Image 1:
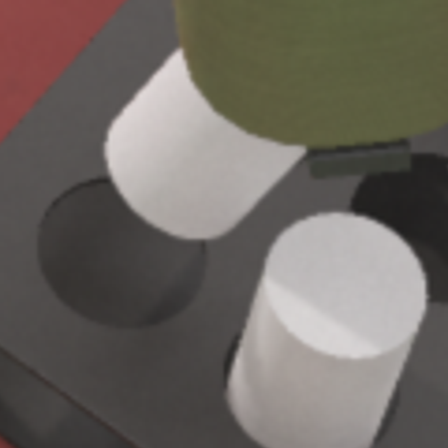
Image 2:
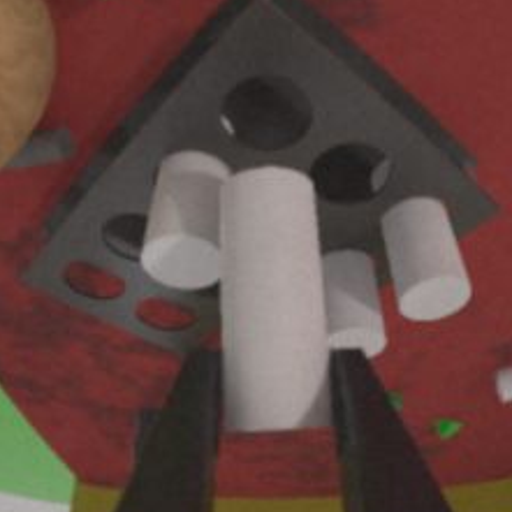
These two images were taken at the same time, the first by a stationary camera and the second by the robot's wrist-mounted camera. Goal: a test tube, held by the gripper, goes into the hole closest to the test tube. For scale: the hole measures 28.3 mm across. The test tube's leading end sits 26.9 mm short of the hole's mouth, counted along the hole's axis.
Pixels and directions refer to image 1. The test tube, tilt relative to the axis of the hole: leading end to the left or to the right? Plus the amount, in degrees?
18 deg left
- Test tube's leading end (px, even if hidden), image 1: (173,173)
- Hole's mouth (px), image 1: (121,251)
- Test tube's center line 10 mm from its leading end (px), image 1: (203,142)
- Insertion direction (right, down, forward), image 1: [0.00, 0.60, 0.80]
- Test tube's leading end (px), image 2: (266,187)
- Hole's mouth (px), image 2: (266,115)
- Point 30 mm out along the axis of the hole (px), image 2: (268,181)
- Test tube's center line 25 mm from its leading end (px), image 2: (271,276)
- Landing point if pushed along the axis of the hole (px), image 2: (265,128)
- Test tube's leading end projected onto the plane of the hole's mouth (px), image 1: (152,252)
